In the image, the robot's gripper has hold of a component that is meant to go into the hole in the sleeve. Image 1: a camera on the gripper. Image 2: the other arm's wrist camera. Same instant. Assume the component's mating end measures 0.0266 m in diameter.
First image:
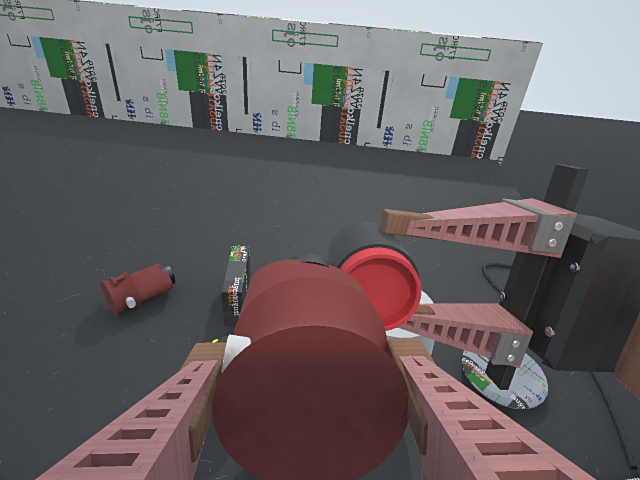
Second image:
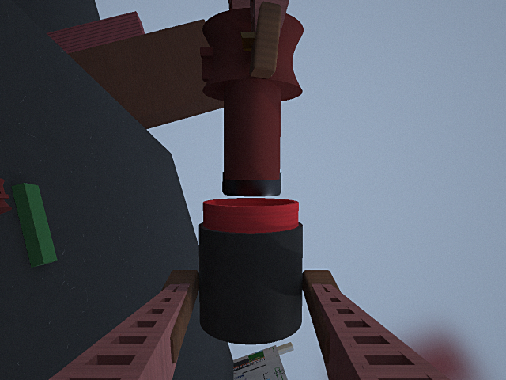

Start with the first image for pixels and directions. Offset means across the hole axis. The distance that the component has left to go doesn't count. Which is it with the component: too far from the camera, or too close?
Too close to the camera, 11 mm.

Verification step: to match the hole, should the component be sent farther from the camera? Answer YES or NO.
YES

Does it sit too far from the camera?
No.

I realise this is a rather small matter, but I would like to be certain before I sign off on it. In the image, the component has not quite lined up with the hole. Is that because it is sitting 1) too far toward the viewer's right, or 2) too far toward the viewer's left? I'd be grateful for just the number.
2
